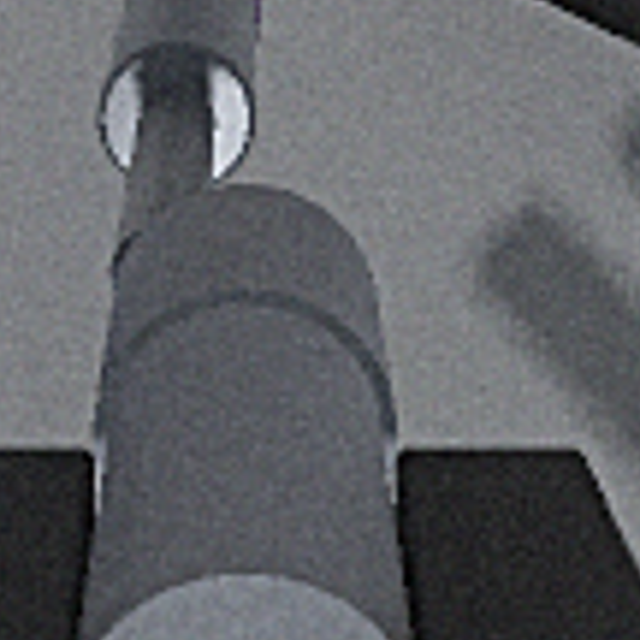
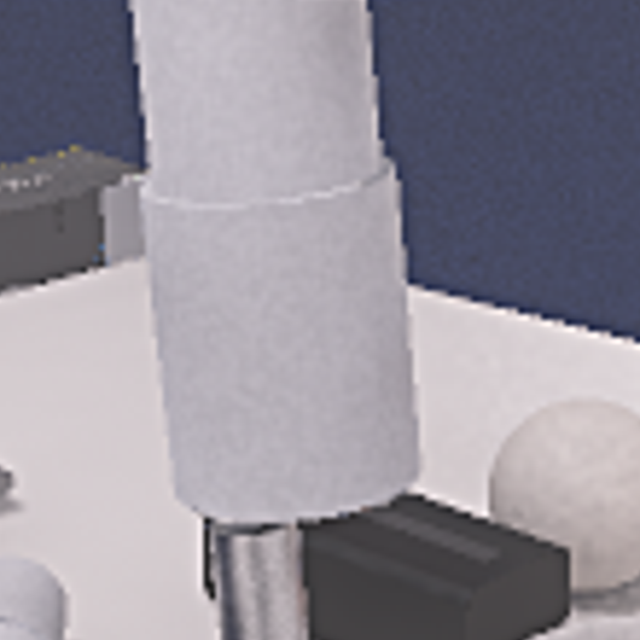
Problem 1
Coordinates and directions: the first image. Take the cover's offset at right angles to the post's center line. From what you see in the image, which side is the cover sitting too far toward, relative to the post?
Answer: The right
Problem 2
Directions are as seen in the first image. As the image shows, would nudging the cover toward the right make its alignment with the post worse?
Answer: Yes
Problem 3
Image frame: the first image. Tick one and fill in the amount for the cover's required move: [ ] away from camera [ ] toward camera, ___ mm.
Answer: Toward camera, 1 mm
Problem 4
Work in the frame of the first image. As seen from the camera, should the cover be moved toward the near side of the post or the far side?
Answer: near
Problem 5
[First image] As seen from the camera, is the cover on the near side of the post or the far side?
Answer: far
